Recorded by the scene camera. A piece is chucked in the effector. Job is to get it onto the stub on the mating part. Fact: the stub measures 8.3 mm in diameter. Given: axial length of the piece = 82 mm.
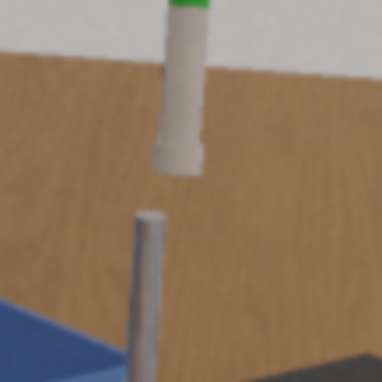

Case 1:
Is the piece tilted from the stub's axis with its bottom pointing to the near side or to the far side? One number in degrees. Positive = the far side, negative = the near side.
-8

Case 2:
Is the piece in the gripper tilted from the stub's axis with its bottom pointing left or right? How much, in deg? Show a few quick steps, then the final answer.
Bottom at (176, 173)
30 mm back along its center line: (184, 60)
If it were straight, that would be at (183, 62)
The difference has a component of 0.9 px right
At about 3.8 px/mm, that's 0.9 / 3.8 = 0.2 mm
Its top leans asin(0.2 / 30) = 0° that way
=> 0 degrees

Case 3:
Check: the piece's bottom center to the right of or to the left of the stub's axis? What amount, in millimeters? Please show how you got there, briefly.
Bottom at (176, 173), stub at (151, 215)
Gap along the axis ≈ 10.5 mm
Pushed straight on, it lands at (173, 211)
Its miss has a component of 22.5 px right
Scale that way ≈ 3.77 px/mm
Offset = 22.5 / 3.77 = 6.0 mm
=> 6.0 mm right

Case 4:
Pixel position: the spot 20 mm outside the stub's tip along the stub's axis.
(155, 141)

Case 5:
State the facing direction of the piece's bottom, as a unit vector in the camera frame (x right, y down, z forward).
[-0.08, 0.99, 0.10]

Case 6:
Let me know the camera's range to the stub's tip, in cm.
68.5 cm
